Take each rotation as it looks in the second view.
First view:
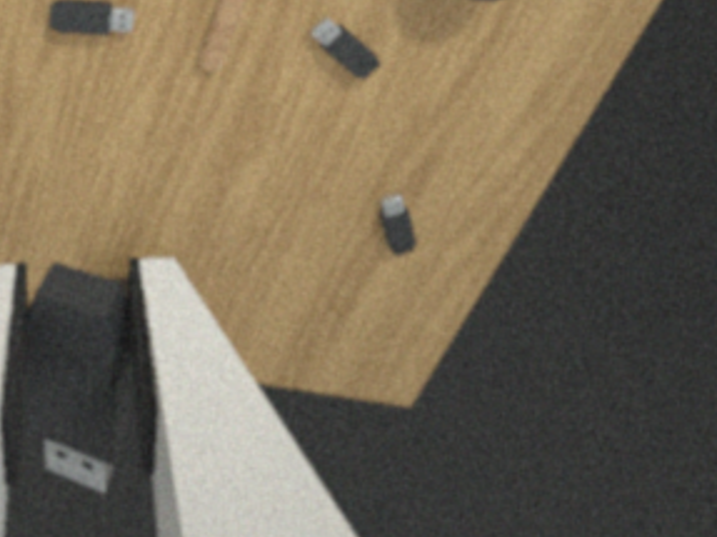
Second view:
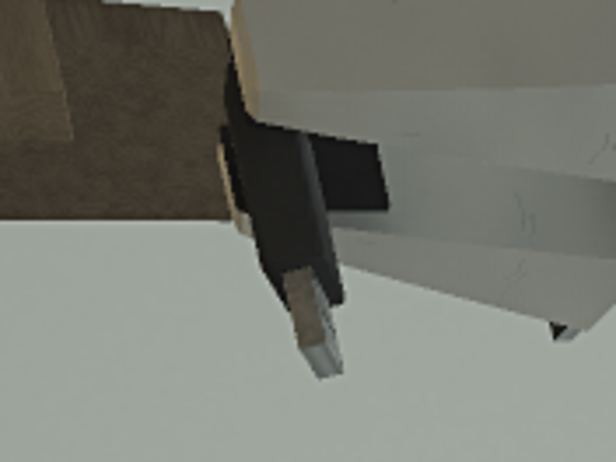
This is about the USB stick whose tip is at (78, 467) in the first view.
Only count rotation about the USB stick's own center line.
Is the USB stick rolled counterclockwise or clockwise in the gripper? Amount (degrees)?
24 degrees counterclockwise

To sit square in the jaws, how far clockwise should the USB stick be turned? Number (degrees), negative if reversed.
24
